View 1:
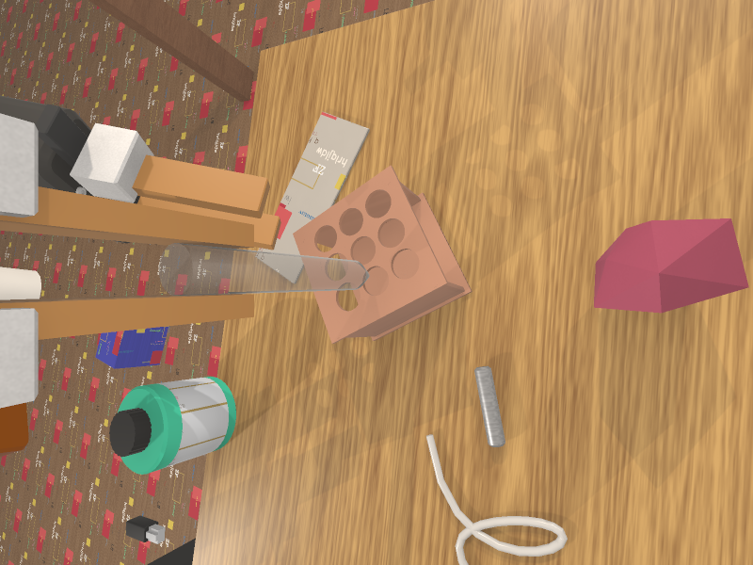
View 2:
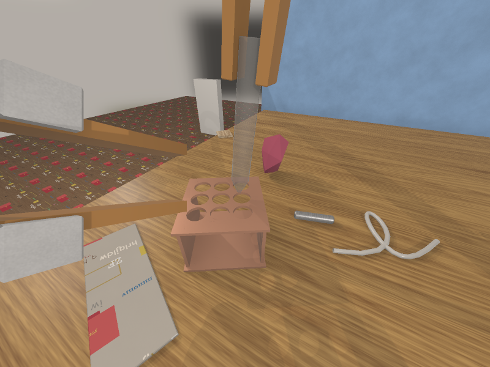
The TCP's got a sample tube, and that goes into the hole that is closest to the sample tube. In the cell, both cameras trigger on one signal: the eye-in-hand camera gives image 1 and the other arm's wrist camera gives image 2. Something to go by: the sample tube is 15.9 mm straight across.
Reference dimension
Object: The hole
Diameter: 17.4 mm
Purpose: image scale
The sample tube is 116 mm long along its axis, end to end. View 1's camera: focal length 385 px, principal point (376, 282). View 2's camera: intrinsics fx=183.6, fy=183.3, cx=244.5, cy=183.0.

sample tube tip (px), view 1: (366, 275)
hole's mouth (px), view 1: (375, 280)
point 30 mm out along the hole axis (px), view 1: (348, 274)
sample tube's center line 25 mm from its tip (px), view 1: (342, 274)
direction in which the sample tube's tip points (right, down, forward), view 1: [0.47, 0.00, 0.88]
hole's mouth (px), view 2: (241, 197)
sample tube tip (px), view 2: (239, 191)
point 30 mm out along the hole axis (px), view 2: (241, 171)
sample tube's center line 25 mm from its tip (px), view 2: (241, 169)
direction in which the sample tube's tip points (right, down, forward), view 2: [-0.09, 0.79, 0.61]
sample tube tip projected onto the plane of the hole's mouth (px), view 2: (239, 197)
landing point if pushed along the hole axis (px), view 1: (373, 277)
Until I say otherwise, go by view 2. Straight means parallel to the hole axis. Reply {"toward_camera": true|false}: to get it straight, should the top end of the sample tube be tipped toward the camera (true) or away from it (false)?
{"toward_camera": false}
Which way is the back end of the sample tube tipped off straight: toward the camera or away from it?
The back end is tipped toward the camera.
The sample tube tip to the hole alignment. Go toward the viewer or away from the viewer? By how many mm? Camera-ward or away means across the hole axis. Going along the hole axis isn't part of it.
away, 0.5 mm
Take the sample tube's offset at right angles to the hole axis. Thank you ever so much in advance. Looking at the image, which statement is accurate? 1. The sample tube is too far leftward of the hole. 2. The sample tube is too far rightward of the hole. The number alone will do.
1
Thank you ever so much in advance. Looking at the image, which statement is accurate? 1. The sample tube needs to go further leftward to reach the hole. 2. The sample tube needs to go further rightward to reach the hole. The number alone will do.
2
